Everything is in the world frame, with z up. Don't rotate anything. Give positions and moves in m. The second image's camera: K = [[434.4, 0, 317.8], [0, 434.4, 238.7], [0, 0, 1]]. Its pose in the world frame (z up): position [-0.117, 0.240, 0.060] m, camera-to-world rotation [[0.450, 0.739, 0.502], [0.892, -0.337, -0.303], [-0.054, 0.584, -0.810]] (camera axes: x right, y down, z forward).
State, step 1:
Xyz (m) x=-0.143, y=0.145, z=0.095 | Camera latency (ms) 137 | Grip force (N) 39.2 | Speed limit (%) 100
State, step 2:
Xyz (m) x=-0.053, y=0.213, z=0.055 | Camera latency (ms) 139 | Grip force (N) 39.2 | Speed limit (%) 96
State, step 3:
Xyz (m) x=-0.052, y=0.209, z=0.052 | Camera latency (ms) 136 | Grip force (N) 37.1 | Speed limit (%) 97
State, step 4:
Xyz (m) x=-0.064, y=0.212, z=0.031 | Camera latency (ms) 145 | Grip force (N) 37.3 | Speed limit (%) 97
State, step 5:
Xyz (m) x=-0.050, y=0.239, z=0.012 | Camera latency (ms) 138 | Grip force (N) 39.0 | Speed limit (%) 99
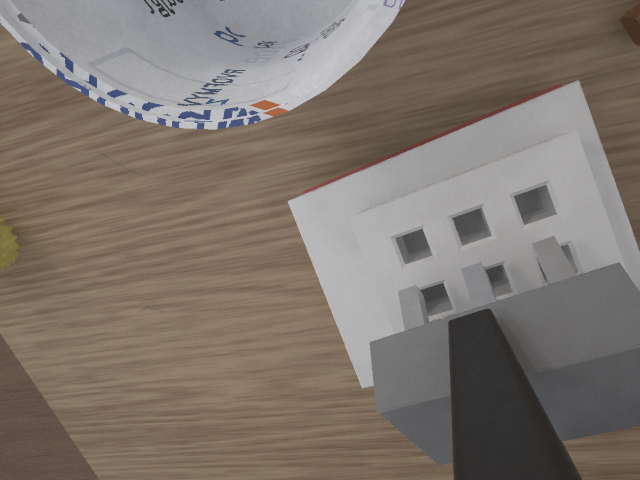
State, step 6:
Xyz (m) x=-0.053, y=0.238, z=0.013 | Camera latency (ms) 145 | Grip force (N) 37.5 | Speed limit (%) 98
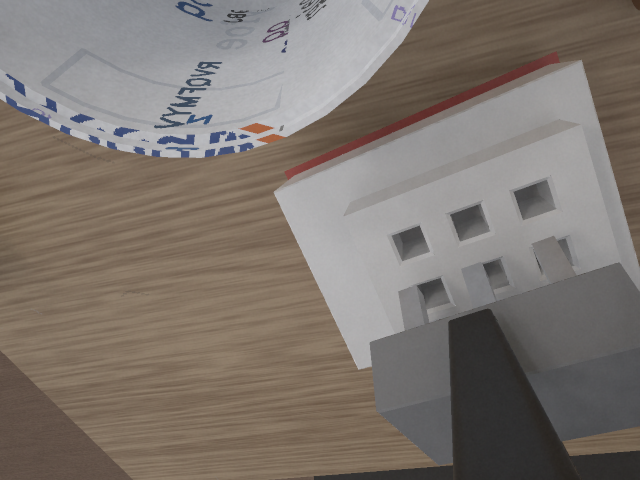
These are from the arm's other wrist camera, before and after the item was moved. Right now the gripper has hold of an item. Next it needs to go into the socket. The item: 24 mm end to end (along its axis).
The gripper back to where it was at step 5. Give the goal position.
x=-0.050, y=0.239, z=0.012
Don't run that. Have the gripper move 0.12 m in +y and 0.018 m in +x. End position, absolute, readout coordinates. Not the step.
x=-0.035, y=0.358, z=0.013
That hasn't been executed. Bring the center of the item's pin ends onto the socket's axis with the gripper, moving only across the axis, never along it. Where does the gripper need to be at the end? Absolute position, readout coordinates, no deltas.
x=-0.058, y=0.240, z=0.012
